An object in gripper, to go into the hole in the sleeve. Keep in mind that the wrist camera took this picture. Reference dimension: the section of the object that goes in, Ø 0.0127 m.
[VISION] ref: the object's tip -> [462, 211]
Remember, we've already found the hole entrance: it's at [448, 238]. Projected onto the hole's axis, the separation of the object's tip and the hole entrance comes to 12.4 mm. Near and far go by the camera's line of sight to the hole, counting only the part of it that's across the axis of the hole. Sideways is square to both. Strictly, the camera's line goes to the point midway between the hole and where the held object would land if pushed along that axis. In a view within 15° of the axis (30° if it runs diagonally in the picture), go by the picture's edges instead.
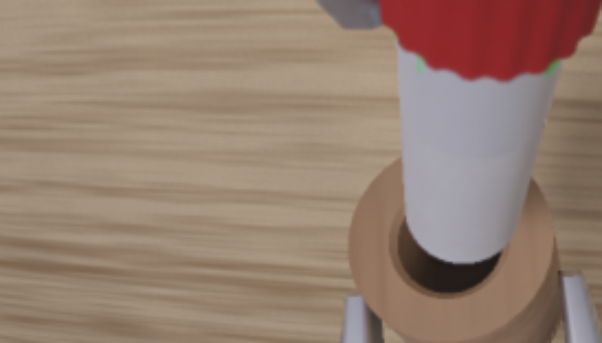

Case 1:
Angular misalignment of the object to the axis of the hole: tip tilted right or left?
Left
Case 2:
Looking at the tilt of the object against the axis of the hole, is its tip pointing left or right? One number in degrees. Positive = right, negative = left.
-10
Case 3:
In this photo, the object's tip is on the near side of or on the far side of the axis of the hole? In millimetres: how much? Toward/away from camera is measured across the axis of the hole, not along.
2.4 mm to the near side
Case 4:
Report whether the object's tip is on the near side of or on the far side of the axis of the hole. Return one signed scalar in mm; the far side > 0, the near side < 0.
-2.4
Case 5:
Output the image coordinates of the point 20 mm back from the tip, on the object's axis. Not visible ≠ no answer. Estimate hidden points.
[470, 133]
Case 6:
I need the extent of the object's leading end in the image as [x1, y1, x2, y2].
[411, 164, 513, 260]
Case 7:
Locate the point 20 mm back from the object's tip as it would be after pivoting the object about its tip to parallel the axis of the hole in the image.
[429, 138]
